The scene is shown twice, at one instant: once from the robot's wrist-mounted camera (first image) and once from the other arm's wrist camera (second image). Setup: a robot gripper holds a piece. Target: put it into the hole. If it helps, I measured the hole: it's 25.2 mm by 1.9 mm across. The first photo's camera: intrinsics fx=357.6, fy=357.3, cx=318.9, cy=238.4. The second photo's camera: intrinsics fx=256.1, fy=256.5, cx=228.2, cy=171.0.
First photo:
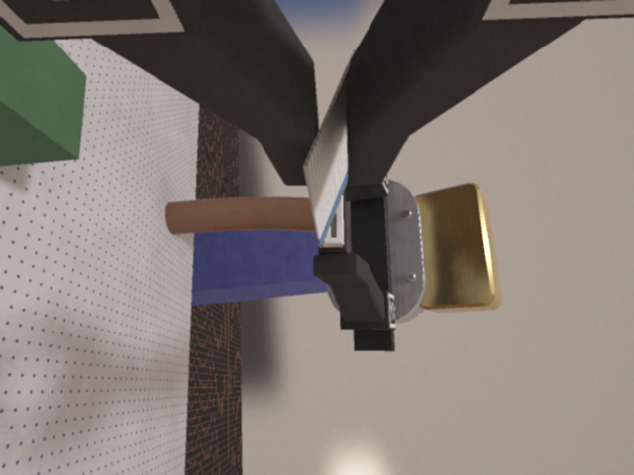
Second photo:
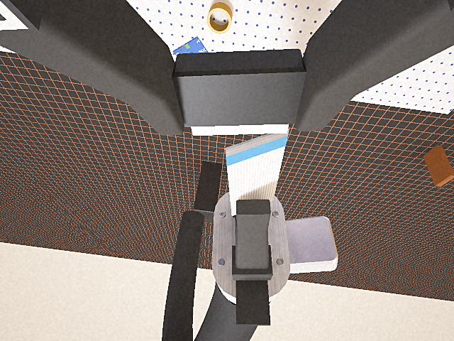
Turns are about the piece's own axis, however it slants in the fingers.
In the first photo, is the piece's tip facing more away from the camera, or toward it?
Away

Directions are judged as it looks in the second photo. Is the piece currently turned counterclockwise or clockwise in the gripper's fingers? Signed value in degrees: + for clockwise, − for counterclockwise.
-21

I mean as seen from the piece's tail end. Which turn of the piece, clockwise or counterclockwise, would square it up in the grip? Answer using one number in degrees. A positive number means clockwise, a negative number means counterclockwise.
-21

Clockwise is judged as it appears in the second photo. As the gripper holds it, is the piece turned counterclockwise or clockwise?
Counterclockwise

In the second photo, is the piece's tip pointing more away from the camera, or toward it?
Toward
